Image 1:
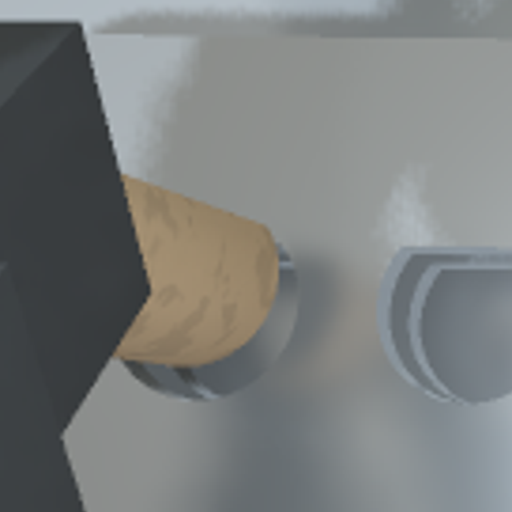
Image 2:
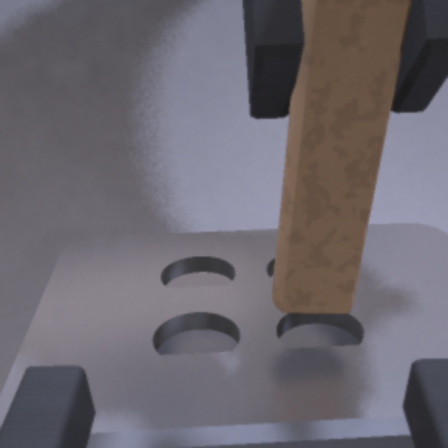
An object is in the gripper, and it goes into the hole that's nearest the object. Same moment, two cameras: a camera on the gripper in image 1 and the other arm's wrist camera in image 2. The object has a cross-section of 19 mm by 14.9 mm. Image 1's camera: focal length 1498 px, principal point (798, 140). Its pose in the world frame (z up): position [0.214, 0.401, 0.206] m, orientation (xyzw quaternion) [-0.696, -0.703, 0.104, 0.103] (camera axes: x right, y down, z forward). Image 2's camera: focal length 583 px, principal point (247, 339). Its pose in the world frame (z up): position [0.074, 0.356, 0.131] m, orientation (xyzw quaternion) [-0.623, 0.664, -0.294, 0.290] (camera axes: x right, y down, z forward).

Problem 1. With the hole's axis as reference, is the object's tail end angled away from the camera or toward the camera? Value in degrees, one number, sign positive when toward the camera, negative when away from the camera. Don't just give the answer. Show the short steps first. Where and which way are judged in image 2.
Tip at (311, 302)
50 mm back along its center line: (344, 74)
If it were straight, that would be at (322, 74)
The difference has a component of 1.1 px away from the camera
At about 1.25 px/mm, that's 1.1 / 1.25 = 0.9 mm
Its tail end leans asin(0.9 / 50) = 1° that way, so its tip points toward the camera
Final answer: -1
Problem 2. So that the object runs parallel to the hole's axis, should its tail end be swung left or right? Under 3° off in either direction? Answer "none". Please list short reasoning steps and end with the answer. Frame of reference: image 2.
Tip at (311, 302)
50 mm back along its center line: (344, 74)
If it were straight, that would be at (322, 74)
The difference has a component of 21.7 px right
At about 5.45 px/mm, that's 21.7 / 5.45 = 4.0 mm
Its tail end leans asin(4.0 / 50) = 5° that way, so its tip points left
Final answer: Left
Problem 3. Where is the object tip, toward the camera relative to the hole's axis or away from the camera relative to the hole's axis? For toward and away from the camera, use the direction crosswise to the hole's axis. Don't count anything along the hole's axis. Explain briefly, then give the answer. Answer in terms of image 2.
Image 2: tip at (311, 302), hole at (319, 330)
Image 1: tip at (196, 277), hole at (203, 303)
Let g be the gap along the axis, d the offset away from image 2's camera, and s the offset to the right in image 2
s ≈ -2.4 mm
In image 2 it looks 6.5 mm out along the axis: 0.81 g + 0.58 d + 0.01 s = 6.5
In image 1 it looks -2.4 mm across the axis (down is positive): 1.0 d + 0.07 s = -2.4
Solving: g = 9.7 mm, d = -2.2 mm
Final answer: Toward
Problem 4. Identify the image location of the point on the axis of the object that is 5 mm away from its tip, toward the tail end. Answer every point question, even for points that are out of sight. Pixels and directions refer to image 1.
(173, 271)
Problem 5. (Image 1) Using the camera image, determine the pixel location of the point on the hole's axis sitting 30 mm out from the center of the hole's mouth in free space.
(79, 269)
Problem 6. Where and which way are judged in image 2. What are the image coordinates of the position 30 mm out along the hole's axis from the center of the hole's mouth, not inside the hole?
(327, 218)
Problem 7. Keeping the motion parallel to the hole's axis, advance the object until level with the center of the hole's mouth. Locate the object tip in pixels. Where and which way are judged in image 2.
(309, 335)
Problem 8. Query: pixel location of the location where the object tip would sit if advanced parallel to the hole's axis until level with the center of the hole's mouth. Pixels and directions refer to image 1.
(229, 288)
